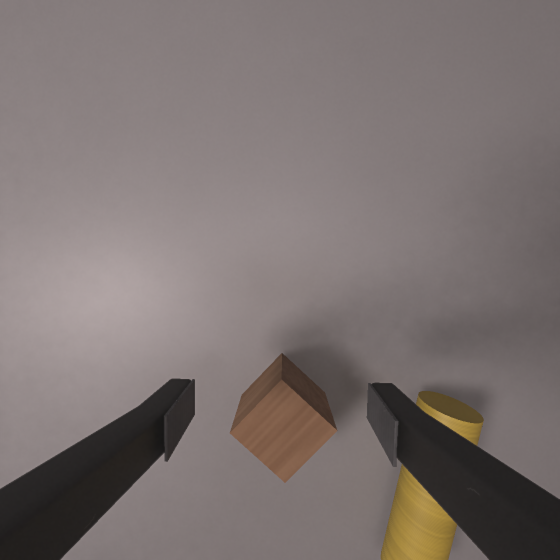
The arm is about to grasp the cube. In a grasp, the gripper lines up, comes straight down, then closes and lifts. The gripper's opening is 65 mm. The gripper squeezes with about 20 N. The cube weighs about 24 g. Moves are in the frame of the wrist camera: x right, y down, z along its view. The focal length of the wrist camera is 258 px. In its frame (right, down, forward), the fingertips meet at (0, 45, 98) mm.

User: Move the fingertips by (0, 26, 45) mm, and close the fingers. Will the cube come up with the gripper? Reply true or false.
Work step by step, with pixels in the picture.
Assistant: Open fingertips: (221, 407) and (339, 409)
Their height above the table: 7 mm
Way in: clear.
The fingers overlap it by 27 mm from their tips.
Width at the pads: 47 mm
Once gripped, the pads press on it head-on.
Weight: about 24 g
Center of mass: (283, 410), 5 mm horizontally from the middle of where it's gripped
The pads can hold that.
Answer: true

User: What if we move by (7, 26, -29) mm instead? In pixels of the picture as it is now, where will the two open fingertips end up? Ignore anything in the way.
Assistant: (184, 544) and (430, 551)

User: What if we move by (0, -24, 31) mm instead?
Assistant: (215, 320) and (346, 322)

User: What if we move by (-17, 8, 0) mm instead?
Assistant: (149, 416) and (320, 420)

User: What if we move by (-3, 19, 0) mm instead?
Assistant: (187, 447) and (359, 450)

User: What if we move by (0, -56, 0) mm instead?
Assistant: (195, 248) and (367, 250)

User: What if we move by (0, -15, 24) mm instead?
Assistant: (212, 341) and (349, 344)
